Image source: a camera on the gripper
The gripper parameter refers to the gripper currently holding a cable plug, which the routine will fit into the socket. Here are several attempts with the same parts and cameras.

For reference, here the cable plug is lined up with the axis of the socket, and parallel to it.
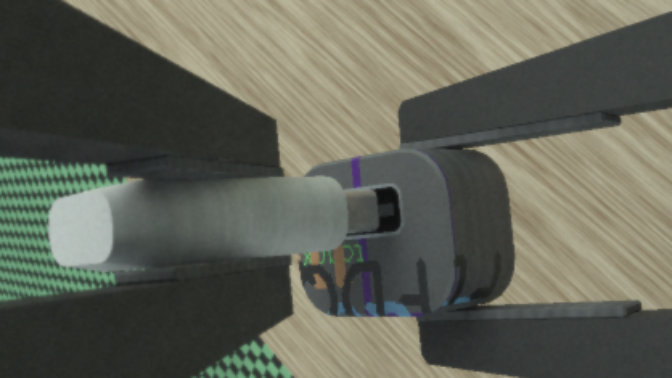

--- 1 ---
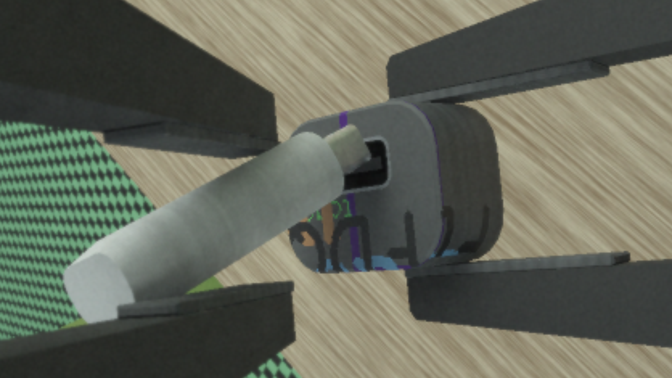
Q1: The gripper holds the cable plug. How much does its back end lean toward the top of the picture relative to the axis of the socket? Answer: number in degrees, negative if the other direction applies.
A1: -21
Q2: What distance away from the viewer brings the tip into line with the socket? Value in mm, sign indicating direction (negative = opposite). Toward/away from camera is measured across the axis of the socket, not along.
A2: -0.2
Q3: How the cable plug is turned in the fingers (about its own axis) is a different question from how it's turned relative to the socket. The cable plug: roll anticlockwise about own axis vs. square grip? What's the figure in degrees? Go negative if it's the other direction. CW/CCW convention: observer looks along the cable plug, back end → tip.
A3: +11
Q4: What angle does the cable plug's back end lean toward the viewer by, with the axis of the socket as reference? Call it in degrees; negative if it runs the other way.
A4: +2
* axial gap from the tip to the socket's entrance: 3.6 mm

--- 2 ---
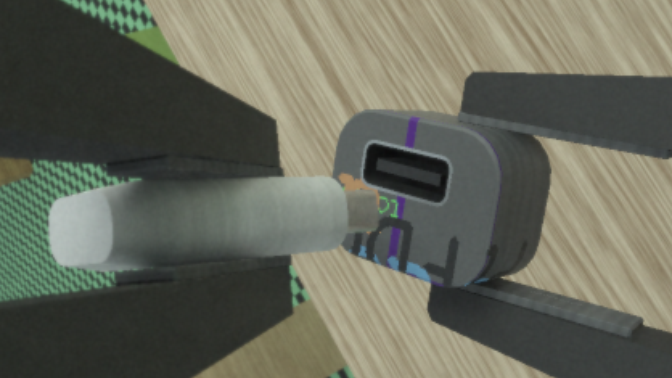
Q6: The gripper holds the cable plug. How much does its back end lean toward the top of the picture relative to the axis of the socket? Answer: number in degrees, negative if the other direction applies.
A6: +2
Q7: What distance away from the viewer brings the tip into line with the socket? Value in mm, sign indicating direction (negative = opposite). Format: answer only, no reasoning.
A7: -4.0
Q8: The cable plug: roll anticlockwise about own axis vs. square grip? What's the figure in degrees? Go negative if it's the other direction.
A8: 0
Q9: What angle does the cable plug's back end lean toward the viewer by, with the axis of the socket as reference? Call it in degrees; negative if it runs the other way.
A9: -3
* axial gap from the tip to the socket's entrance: 12.0 mm

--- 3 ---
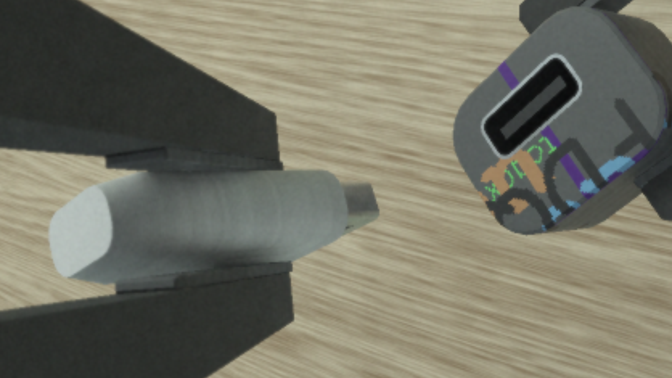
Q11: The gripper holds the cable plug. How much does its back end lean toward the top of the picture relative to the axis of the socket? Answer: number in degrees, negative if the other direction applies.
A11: 0
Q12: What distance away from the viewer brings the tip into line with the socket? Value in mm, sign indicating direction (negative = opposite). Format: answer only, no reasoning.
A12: -21.3
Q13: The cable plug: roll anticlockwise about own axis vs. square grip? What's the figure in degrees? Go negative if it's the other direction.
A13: +15
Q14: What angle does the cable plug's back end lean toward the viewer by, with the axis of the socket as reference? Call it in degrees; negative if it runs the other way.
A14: 0
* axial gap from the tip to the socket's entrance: 19.1 mm

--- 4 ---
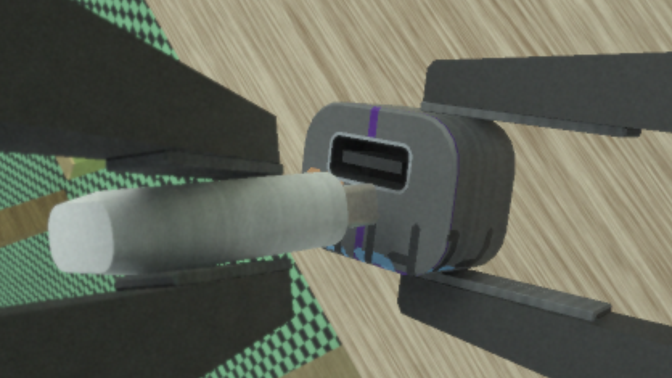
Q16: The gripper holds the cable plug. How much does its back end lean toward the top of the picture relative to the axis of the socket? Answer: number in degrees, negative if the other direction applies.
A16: -3
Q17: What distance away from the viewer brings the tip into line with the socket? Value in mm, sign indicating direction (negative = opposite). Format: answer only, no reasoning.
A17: +0.9
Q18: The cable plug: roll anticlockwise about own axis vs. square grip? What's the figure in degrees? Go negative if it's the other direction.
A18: -3
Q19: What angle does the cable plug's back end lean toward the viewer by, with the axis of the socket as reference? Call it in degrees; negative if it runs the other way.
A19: 0
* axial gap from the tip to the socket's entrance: 7.8 mm

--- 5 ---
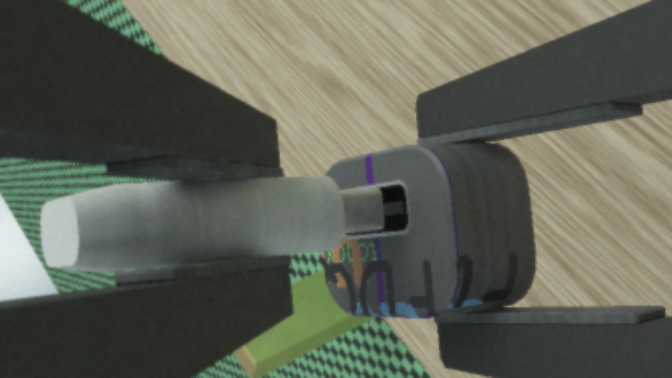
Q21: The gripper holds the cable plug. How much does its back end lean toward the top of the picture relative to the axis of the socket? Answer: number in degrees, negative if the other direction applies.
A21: 0
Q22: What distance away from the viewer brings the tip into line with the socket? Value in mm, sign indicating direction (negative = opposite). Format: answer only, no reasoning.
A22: -0.2
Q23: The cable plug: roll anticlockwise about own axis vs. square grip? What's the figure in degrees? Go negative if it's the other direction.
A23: 0
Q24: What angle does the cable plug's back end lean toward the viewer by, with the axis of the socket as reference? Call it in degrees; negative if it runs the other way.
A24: 0
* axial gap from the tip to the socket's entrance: 3.8 mm

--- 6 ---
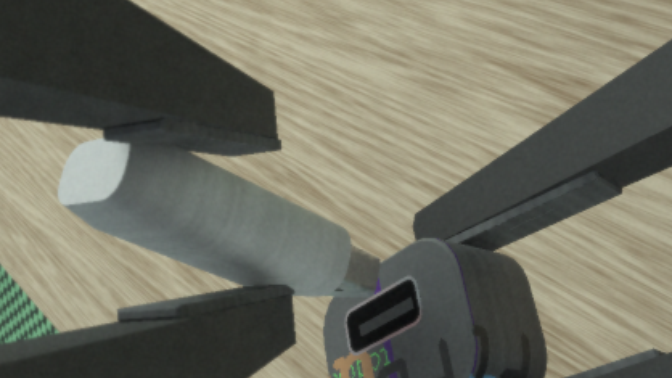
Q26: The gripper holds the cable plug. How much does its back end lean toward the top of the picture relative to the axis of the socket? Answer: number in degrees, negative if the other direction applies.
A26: +9
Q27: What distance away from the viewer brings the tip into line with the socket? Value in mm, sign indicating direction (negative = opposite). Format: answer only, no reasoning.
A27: -0.5
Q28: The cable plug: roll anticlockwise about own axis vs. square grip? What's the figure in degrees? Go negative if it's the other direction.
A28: -2
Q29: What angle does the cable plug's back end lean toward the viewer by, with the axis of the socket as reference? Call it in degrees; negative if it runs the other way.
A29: +7
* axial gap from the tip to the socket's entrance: 9.1 mm

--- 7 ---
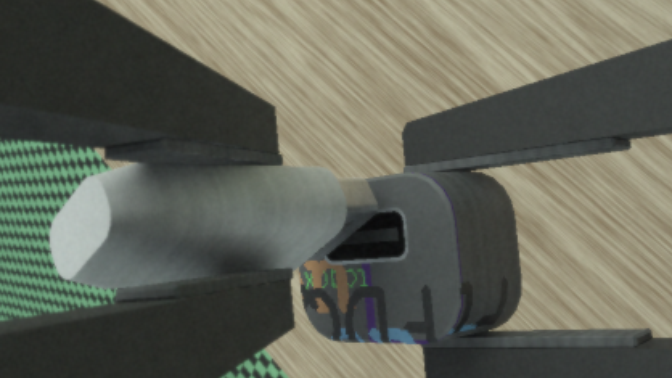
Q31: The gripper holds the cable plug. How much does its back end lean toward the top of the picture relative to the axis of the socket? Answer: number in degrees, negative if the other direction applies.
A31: +1
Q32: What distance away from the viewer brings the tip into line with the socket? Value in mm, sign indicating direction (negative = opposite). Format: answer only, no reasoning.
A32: -2.0
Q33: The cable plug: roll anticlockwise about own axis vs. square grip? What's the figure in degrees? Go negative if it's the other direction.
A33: +27
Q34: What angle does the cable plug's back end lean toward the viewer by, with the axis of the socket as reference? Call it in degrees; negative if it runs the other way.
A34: 0
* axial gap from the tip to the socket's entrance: 2.5 mm
